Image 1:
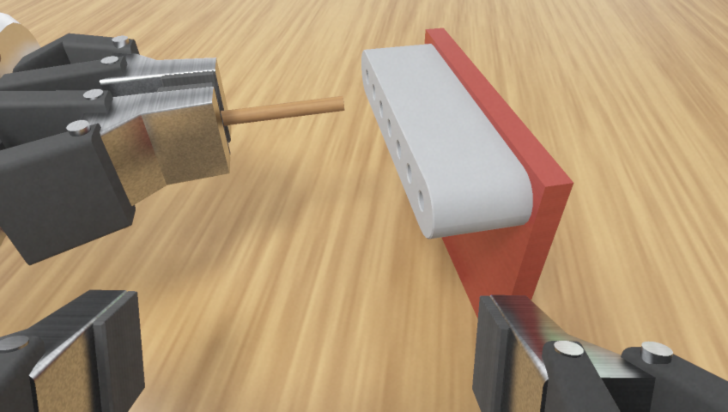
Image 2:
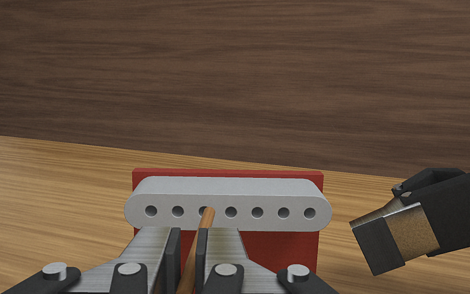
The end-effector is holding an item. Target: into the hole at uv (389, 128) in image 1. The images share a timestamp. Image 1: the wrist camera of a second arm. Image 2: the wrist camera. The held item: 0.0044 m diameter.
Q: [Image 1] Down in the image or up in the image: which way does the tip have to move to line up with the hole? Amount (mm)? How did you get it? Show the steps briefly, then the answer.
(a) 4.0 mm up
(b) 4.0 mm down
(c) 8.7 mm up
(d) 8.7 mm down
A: Tip at (343, 103), hole at (389, 128)
Gap along the axis ≈ 12.0 mm
Pushed straight in, it lands at (383, 99)
Its miss has a component of 29.6 px up in the image
Scale that way ≈ 3.41 px/mm
Offset = 29.6 / 3.41 = 8.7 mm
Final answer: d
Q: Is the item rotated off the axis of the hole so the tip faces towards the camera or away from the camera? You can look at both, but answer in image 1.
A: towards
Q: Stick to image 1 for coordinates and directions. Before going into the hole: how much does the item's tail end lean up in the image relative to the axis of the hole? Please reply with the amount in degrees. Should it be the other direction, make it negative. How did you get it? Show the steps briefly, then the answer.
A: Tip at (343, 103)
30 mm back along its center line: (243, 115)
If it were straight, that would be at (240, 114)
The difference has a component of 1.6 px down in the image
At about 3.5 px/mm, that's 1.6 / 3.5 = 0.5 mm
Its tail end leans asin(0.5 / 30) = 1° that way, so its tip points up in the image
Final answer: -1
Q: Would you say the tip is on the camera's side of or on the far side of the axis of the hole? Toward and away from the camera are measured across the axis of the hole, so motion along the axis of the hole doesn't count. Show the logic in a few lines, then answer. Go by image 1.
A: Image 1: tip at (343, 103), hole at (389, 128)
Image 2: tip at (209, 212), hole at (230, 212)
Let g be the gap along the axis, d the offset away from image 1's camera, and s the offset downward in image 1
s ≈ -8.7 mm
In image 1 it looks 12.6 mm out along the axis: 0.98 g + 0.21 d + 0.01 s = 12.6
In image 2 it looks -8.1 mm across the axis (right is positive): -0.89 d + 0.46 s = -8.1
Solving: g = 12.0 mm, d = 4.6 mm
Final answer: far side
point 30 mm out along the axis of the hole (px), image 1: (286, 139)
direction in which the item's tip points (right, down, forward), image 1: [0.99, -0.13, 0.01]
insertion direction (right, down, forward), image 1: [0.98, -0.13, 0.15]
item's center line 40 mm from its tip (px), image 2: (189, 277)
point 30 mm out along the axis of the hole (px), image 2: (232, 246)
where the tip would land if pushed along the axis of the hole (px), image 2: (210, 200)
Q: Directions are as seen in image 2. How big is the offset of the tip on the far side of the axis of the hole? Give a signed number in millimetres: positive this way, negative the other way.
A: -5.0
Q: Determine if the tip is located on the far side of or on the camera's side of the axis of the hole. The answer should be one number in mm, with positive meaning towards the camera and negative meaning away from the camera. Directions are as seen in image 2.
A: 5.0
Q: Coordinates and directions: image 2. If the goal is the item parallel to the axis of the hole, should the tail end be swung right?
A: yes
